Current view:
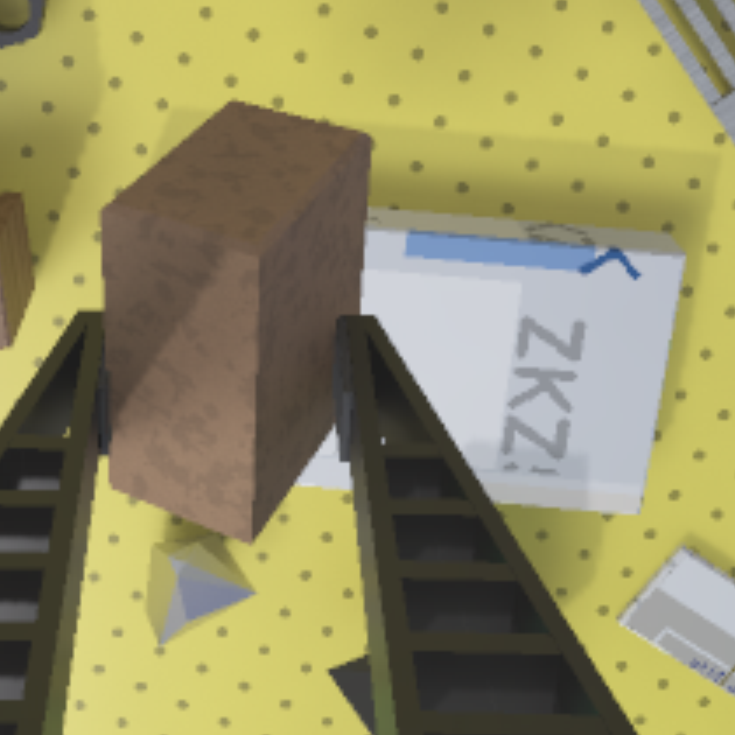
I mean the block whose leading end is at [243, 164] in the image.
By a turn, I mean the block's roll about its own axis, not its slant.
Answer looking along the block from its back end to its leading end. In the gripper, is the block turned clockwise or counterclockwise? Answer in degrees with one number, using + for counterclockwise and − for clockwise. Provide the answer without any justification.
27
